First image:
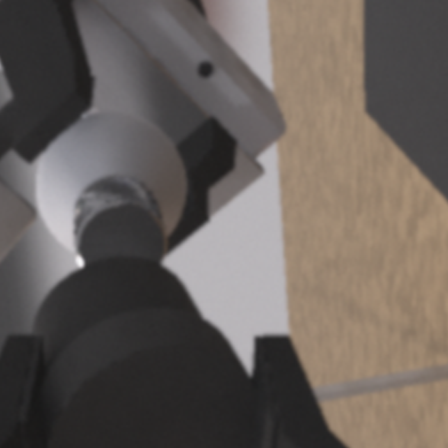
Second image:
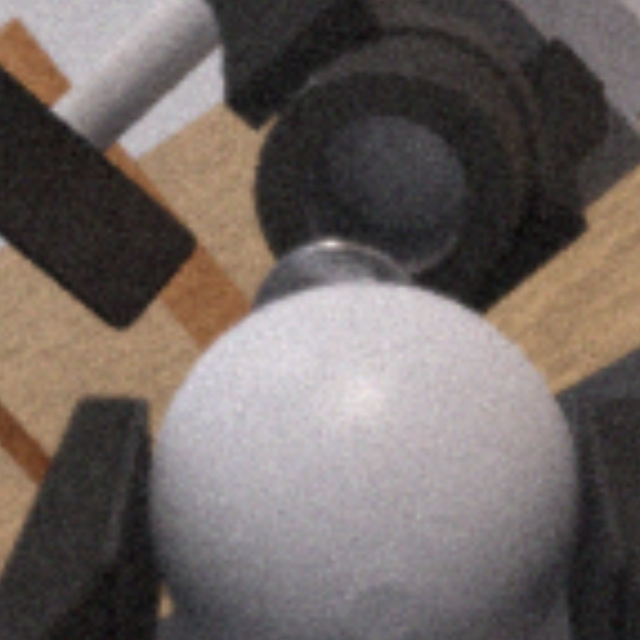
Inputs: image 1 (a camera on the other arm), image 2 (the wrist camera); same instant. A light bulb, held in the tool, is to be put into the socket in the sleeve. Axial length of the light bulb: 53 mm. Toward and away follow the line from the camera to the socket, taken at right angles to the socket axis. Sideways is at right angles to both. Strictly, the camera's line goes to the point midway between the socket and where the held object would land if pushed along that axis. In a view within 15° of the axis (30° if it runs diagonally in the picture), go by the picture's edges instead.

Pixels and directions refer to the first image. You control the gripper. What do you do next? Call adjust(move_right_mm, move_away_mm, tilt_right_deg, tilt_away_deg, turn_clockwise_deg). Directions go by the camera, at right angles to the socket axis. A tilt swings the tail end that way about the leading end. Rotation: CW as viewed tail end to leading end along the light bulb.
adjust(-6.9, 6.4, -6, -11, 0)
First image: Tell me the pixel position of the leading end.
x=121, y=246
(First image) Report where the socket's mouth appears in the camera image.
x=114, y=327
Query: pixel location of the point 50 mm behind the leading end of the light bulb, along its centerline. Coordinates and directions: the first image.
x=108, y=170
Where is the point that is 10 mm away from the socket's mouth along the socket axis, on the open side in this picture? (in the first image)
x=101, y=296
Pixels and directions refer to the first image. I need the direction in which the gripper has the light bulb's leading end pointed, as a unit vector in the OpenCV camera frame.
[0.09, 0.32, -0.94]
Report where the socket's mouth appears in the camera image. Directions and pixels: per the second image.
x=383, y=198
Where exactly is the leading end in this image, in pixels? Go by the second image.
x=334, y=317
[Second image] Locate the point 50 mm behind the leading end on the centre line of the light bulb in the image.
x=379, y=589
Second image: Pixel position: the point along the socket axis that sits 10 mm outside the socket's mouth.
x=370, y=226
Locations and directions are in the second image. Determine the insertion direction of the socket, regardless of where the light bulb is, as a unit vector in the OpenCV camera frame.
[0.14, -0.27, 0.95]
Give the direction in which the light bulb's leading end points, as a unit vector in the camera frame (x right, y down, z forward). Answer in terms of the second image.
[-0.08, -0.30, 0.95]
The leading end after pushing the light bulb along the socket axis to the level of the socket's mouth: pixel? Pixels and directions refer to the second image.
x=353, y=277
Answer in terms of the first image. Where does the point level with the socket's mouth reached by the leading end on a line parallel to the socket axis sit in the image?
x=139, y=281
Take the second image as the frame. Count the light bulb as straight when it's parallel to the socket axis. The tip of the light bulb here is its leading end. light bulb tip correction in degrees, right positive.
12
